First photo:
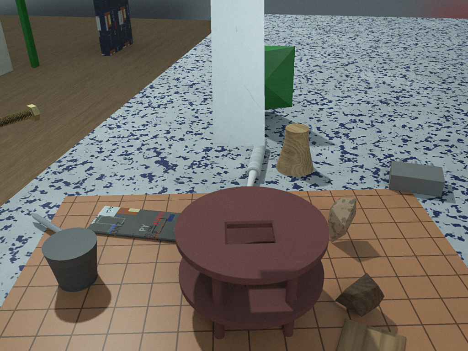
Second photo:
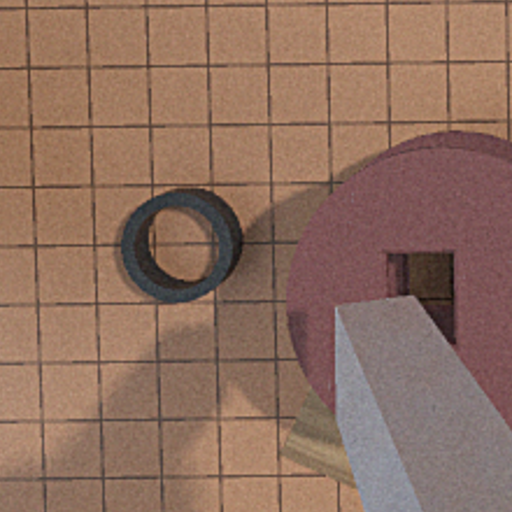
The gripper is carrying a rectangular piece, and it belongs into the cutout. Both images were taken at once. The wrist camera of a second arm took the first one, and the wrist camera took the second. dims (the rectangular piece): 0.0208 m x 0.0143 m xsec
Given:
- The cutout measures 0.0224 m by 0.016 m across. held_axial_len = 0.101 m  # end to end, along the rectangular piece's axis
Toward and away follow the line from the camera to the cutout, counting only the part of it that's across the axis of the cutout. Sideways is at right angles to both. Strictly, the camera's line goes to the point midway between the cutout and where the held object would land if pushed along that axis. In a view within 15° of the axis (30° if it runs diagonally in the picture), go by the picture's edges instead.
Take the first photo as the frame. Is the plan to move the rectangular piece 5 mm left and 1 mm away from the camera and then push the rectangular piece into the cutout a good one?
No. That move goes the wrong way. Swing the rectangular piece's back end 22° towards the camera, pivoting on its tip. Move the rectangular piece 5 mm right and 1 mm away from the camera. Then guide it straight in.
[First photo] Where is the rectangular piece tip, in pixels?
[238, 145]
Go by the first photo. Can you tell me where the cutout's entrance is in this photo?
[250, 231]
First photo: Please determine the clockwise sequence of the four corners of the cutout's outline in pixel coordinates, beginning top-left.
[226, 222], [272, 221], [276, 241], [227, 243]
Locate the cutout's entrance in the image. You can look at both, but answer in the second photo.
[420, 301]
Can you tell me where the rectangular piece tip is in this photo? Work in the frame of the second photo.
[375, 356]
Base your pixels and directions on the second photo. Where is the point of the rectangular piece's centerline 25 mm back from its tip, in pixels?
[404, 416]
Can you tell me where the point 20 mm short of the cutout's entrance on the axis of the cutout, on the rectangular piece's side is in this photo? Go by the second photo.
[405, 332]
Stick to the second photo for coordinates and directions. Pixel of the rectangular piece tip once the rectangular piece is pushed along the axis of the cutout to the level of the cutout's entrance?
[417, 278]
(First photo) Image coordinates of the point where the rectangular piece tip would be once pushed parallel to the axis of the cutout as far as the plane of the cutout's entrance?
[239, 232]
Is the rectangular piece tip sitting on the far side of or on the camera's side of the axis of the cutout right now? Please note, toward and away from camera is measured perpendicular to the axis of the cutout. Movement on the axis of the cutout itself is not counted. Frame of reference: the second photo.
camera's side
